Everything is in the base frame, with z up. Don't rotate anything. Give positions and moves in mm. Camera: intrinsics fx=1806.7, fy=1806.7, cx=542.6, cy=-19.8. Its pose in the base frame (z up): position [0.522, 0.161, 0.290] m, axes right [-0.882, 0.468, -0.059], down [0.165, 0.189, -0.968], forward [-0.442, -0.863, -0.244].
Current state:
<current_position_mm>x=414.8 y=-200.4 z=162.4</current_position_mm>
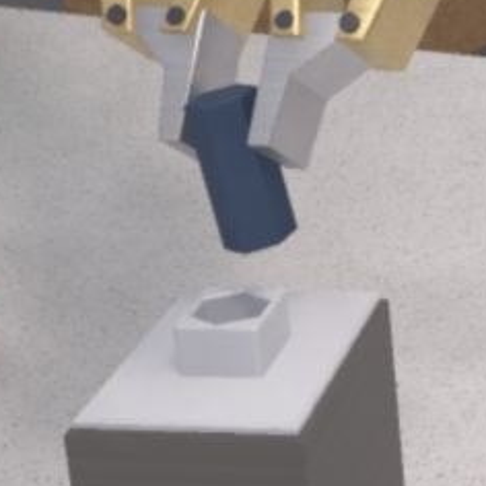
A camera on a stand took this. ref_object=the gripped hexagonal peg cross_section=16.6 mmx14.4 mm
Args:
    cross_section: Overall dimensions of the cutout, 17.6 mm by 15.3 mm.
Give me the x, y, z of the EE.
x=414.8 y=-200.4 z=162.4

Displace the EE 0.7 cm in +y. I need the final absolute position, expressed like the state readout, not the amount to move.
x=414.8 y=-193.4 z=162.4

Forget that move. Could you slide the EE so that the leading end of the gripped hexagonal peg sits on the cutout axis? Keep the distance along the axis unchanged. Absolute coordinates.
x=423.4 y=-199.6 z=162.4
